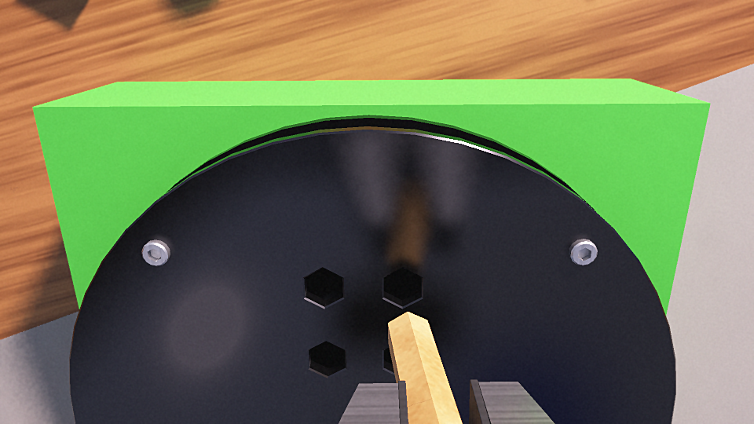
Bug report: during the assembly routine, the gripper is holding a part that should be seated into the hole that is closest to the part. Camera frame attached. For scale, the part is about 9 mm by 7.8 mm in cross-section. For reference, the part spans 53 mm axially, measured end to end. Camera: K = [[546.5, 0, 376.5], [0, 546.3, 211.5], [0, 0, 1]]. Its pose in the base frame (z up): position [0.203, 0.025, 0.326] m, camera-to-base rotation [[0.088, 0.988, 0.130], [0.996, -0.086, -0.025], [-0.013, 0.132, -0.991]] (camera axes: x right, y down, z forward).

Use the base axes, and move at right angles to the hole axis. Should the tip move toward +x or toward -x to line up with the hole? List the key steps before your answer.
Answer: Move to the right ≈ -0.4 mm, along [0.01, 1.00, 0.02]
Move away from the viewer ≈ -2.7 mm, along [0.97, -0.01, -0.23]
x: -0.4 × 0.01 + -2.7 × 0.97 = -2.6 mm
=> -x
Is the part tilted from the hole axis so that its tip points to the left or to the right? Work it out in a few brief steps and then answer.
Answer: Tip at (407, 330)
20 mm back along its center line: (425, 398)
If it were straight, that would be at (412, 399)
The difference has a component of 13.1 px to the right
At about 6.16 px/mm, that's 13.1 / 6.16 = 2.1 mm
Its back end leans asin(2.1 / 20) = 6° that way, so its tip points to the left
=> left
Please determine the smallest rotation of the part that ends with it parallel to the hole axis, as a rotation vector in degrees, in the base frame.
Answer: [6, 0, -1]
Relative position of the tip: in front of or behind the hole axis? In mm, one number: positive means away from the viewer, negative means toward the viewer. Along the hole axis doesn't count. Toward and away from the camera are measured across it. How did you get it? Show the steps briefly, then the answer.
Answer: Tip at (407, 330), hole at (402, 288)
Gap along the axis ≈ 12.1 mm
Pushed straight in, it lands at (405, 299)
Its miss has a component of 11.1 px away from the viewer
Scale that way ≈ 4.07 px/mm
Offset = 11.1 / 4.07 = 2.7 mm
=> +2.7
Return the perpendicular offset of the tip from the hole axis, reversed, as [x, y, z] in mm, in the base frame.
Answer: [-2.7, -0.3, 0.6]
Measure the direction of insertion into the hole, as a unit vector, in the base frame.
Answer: [-0.23, 0.02, -0.97]
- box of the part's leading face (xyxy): [387, 311, 427, 348]
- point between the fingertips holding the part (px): (437, 411)
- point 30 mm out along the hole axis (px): (408, 377)
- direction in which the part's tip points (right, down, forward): [-0.10, -0.35, 0.93]
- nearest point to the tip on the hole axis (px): (404, 318)
